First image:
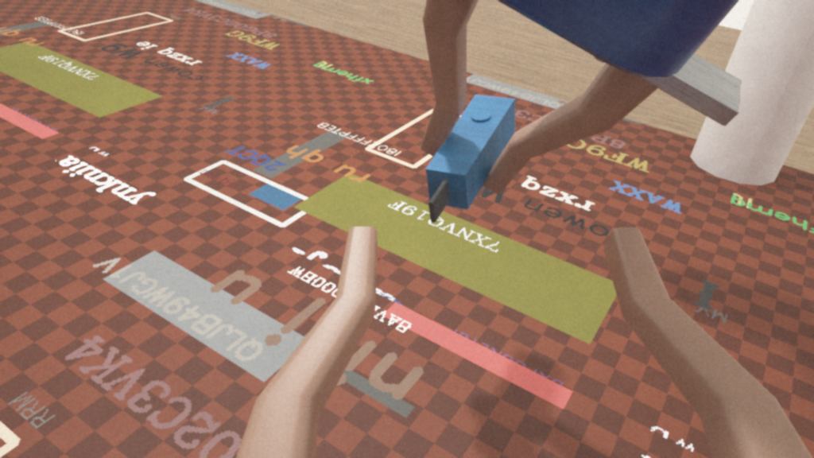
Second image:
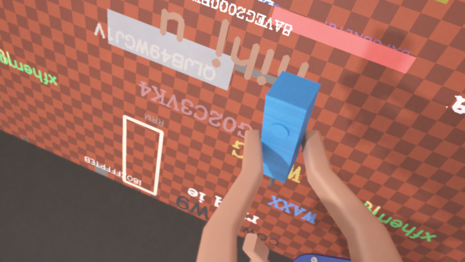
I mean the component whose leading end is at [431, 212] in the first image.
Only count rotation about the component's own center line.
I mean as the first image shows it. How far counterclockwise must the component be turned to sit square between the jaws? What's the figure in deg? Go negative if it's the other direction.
-28
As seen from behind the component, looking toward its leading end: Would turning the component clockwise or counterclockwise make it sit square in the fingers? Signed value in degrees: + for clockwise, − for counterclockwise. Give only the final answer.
-28
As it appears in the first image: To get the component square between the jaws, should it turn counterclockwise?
no
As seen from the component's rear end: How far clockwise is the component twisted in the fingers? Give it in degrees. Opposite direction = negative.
28
